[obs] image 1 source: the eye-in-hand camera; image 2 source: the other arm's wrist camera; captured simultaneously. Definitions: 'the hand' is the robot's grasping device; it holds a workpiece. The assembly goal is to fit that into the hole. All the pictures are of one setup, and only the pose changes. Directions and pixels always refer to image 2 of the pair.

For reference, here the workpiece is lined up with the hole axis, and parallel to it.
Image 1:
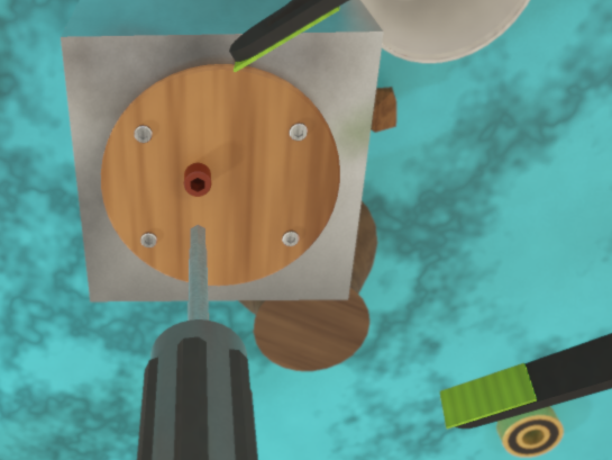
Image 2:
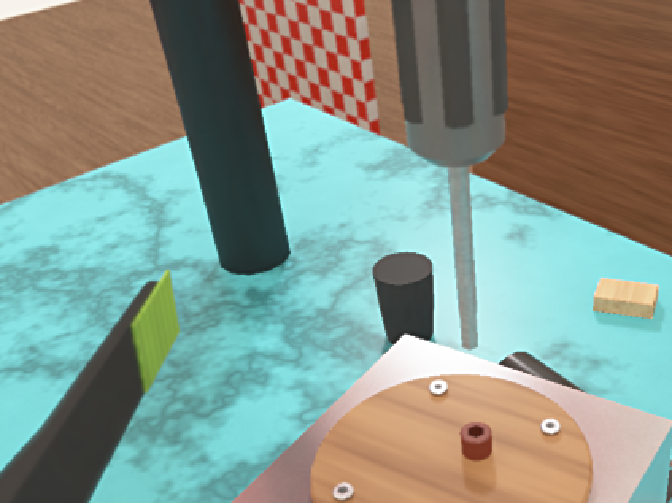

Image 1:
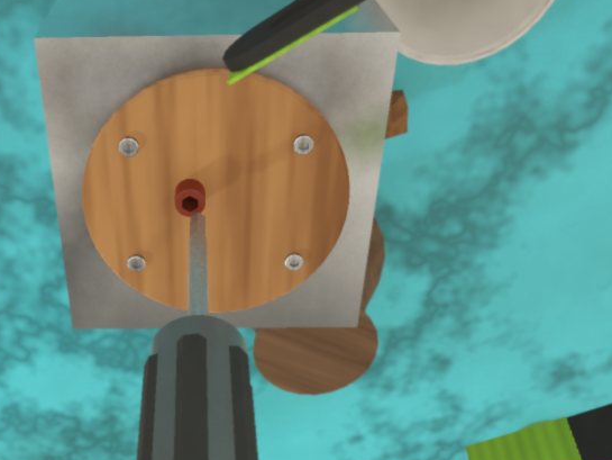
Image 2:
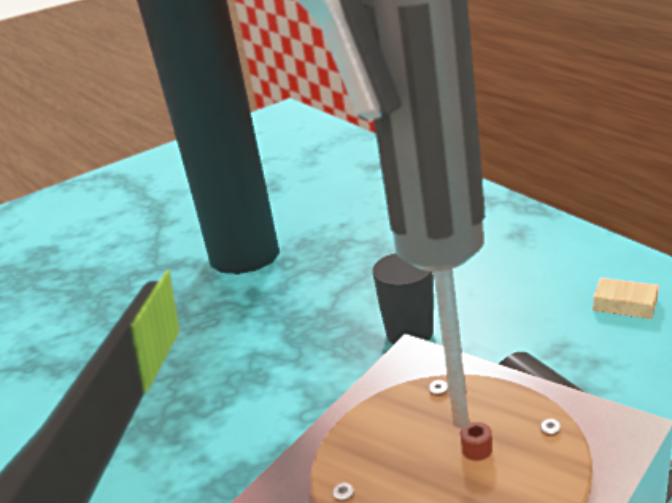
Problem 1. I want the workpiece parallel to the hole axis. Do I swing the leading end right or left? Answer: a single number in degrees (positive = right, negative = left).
-2

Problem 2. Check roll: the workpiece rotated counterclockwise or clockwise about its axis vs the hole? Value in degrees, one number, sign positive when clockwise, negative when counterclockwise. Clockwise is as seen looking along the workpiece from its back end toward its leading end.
0
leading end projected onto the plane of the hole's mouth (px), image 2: (462, 432)
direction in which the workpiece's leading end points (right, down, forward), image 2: [0.10, 0.82, 0.56]
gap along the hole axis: 3.0 mm
